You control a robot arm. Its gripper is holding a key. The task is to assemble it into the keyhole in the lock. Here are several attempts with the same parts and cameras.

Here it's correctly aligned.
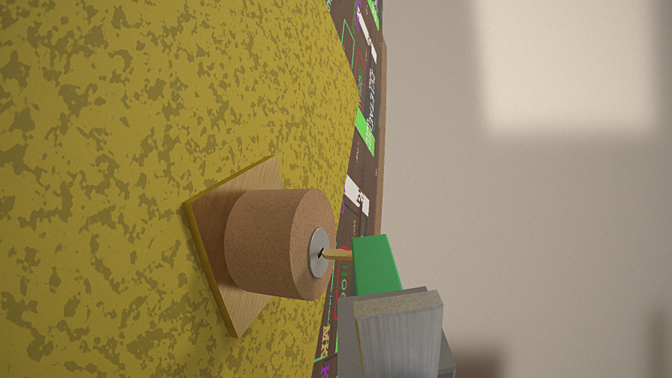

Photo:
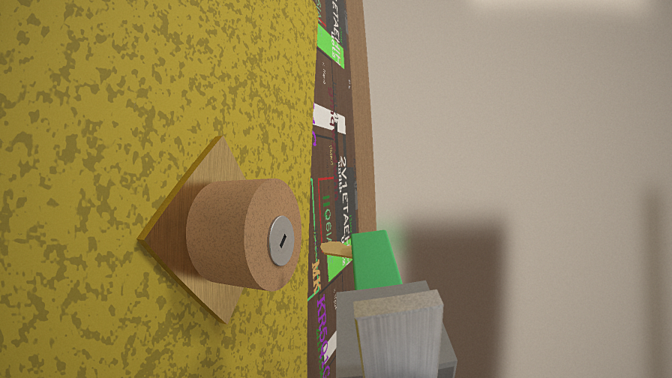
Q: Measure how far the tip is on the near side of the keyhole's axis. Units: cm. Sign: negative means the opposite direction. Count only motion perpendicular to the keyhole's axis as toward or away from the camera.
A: -0.52

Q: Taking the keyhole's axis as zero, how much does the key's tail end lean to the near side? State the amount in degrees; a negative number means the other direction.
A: -4.4

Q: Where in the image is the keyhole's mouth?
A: (283, 241)

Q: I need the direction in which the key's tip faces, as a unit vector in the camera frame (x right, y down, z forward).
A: [-0.96, -0.09, 0.28]

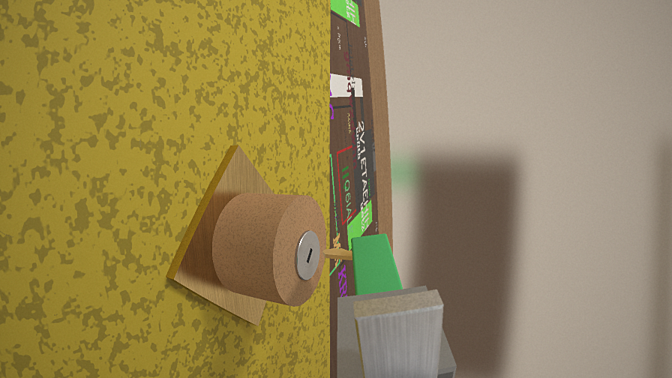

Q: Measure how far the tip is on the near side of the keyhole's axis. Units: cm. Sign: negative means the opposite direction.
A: -0.17

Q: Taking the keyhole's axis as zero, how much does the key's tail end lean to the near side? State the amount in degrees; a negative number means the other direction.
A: 2.3

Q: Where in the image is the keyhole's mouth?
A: (309, 255)

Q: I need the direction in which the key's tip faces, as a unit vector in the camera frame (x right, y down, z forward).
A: [-0.91, 0.01, 0.41]

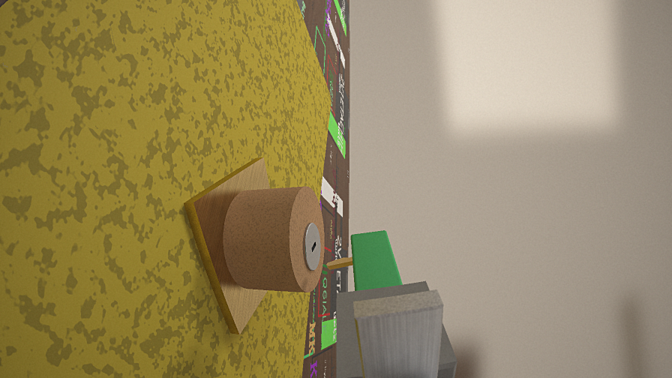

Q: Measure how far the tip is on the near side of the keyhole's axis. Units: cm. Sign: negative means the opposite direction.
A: 0.45

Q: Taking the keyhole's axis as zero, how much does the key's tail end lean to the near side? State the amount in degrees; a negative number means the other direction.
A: 17.3

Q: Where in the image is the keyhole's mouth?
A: (313, 246)

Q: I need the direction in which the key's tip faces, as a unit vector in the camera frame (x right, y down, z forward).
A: [-0.84, 0.29, 0.46]

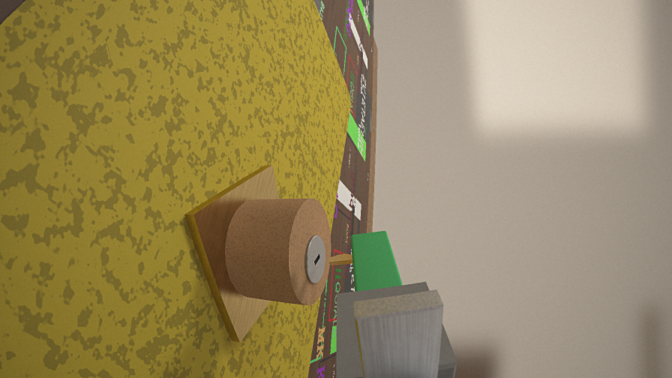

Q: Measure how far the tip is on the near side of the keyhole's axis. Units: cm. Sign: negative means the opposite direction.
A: 0.00

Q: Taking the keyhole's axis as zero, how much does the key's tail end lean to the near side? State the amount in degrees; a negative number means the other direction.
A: 18.6

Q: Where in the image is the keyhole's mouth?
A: (317, 259)

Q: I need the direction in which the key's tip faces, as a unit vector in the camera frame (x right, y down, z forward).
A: [-0.80, 0.21, 0.57]

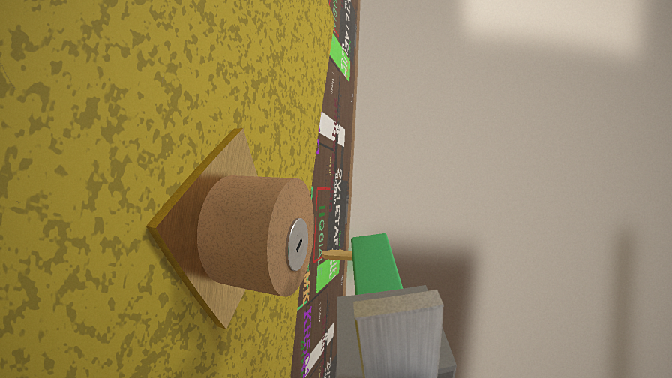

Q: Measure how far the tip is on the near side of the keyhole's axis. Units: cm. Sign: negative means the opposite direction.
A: -1.16

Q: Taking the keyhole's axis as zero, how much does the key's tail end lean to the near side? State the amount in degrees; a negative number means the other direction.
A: 5.8

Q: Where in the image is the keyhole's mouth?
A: (299, 244)

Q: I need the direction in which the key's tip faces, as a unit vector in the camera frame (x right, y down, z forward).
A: [-0.94, 0.02, 0.34]

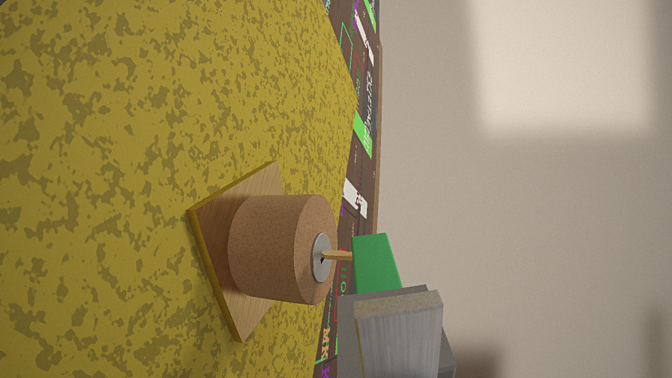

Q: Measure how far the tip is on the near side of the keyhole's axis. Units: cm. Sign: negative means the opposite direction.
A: 0.31

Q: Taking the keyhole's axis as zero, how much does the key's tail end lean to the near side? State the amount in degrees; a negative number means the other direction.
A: 0.2

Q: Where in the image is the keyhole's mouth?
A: (323, 257)

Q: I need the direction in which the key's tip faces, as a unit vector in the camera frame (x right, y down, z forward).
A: [-0.94, 0.02, 0.34]

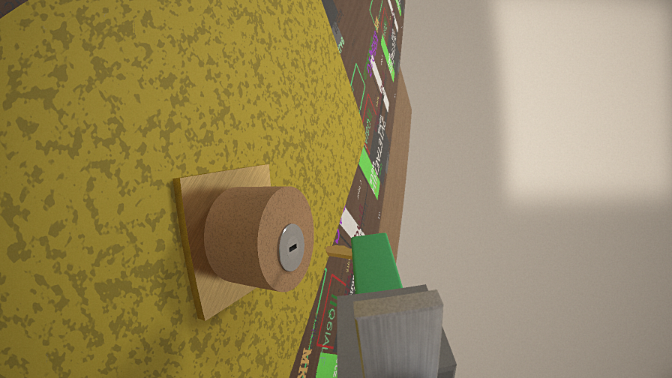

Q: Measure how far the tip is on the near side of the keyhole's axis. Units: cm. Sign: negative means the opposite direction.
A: -0.38

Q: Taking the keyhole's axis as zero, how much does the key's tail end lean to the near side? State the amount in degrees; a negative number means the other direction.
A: 8.0

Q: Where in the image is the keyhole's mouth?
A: (292, 247)

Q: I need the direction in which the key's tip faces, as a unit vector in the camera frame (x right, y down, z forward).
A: [-0.85, -0.02, 0.53]
